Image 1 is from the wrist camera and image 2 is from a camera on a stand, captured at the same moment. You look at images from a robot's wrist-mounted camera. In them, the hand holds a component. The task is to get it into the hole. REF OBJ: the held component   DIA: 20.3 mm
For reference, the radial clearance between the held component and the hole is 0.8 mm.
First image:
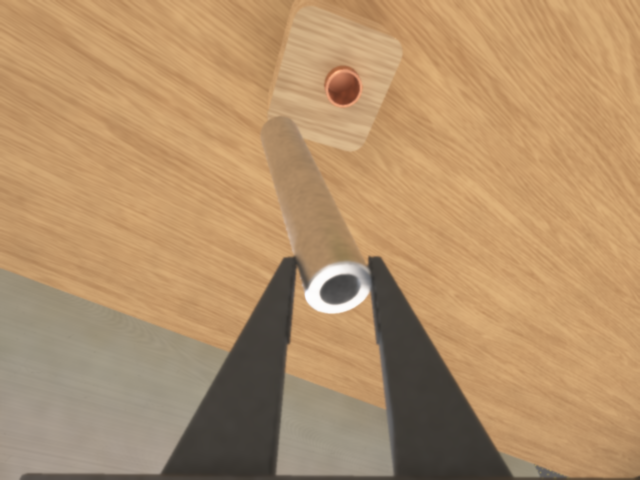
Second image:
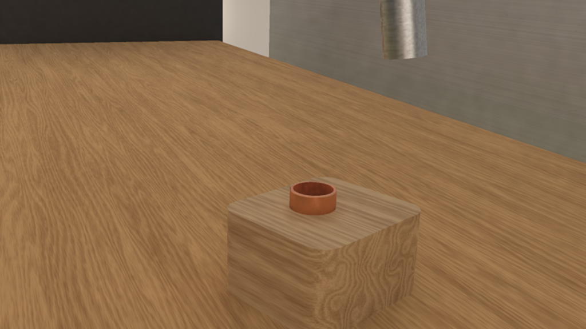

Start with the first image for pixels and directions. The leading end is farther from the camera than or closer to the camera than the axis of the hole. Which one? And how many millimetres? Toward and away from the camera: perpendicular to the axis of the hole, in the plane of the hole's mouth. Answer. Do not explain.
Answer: Closer, 10.0 mm
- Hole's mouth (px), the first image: (344, 89)
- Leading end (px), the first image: (279, 135)
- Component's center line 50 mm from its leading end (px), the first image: (297, 180)
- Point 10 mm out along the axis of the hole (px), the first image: (346, 94)
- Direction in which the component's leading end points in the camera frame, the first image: [-0.23, -0.59, 0.78]
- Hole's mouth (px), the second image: (313, 188)
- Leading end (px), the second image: (405, 56)
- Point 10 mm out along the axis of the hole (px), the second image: (314, 171)
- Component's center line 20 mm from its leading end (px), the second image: (402, 12)
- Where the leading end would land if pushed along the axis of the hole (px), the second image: (392, 204)
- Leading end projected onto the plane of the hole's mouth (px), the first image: (279, 89)
